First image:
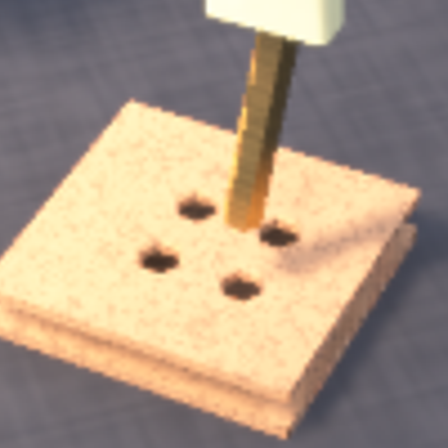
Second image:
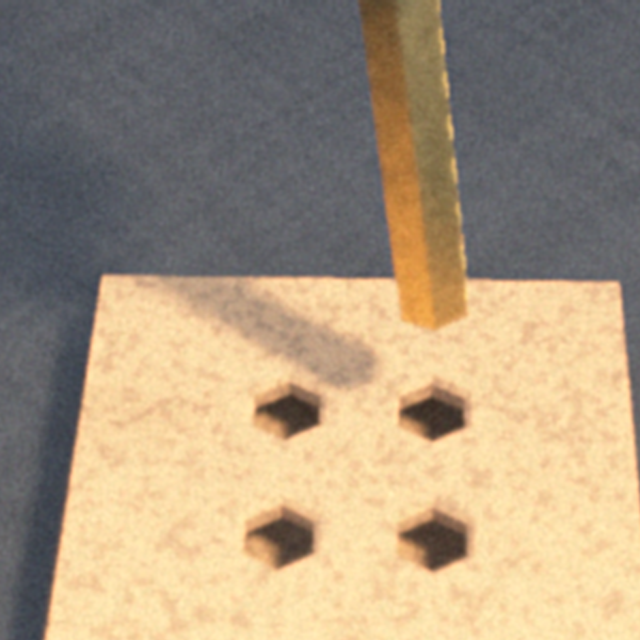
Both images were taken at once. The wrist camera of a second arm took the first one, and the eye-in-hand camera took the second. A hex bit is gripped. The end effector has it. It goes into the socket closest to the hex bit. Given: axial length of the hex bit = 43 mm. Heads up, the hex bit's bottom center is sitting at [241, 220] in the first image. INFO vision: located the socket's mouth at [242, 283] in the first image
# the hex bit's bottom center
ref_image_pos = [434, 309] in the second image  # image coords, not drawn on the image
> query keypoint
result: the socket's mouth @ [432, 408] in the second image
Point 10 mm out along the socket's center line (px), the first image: [242, 222]
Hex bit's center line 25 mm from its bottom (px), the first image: [276, 48]
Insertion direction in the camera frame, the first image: [0.04, 0.75, 0.66]
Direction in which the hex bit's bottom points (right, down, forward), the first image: [-0.12, 0.78, 0.62]
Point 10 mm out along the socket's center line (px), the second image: [436, 309]
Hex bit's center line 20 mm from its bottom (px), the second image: [403, 43]
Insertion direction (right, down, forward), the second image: [0.00, 0.60, 0.80]
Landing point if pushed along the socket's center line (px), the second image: [430, 409]
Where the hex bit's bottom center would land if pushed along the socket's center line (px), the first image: [241, 282]
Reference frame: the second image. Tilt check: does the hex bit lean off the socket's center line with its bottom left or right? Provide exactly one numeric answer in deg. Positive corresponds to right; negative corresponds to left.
7.1
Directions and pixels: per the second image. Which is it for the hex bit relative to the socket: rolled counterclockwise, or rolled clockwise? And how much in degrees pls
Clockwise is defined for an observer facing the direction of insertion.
Counterclockwise, 1.1 degrees
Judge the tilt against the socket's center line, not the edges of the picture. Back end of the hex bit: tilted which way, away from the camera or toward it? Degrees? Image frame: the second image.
Away from the camera, 6.4°
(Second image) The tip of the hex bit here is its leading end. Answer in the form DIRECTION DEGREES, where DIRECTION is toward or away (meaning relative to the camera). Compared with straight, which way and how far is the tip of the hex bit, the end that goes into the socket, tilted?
toward 6.4
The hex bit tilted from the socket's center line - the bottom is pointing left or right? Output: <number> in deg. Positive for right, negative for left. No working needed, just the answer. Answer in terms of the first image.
-9.0
